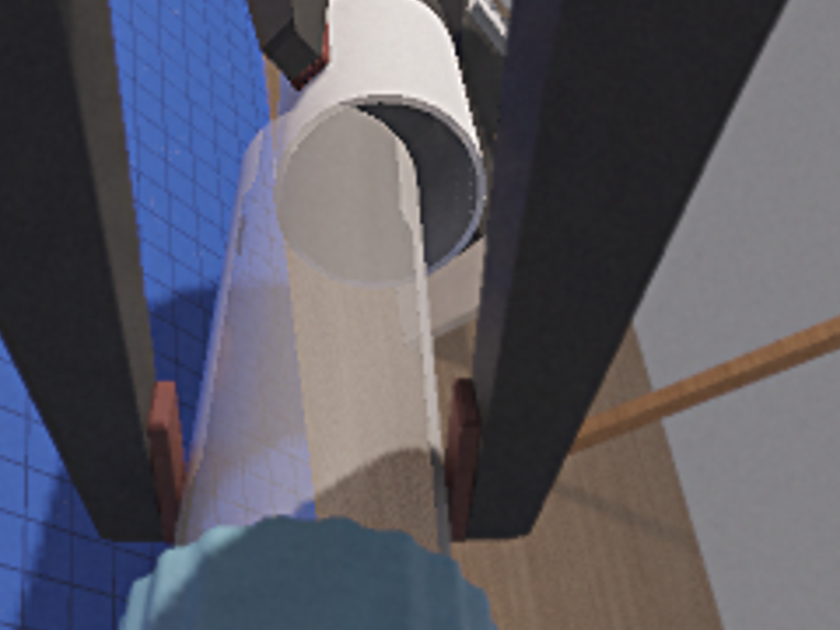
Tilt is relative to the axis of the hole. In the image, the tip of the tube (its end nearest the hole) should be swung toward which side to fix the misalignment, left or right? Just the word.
left

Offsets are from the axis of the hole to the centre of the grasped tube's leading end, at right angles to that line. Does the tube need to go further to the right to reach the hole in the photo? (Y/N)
Y

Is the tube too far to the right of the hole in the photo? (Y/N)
N

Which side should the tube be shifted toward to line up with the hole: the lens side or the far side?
the far side

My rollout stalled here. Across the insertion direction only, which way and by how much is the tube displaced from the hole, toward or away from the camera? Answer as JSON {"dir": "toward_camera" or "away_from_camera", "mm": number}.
{"dir": "toward_camera", "mm": 3}

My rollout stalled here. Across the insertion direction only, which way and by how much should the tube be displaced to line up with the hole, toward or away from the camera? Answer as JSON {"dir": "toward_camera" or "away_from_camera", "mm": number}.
{"dir": "away_from_camera", "mm": 3}
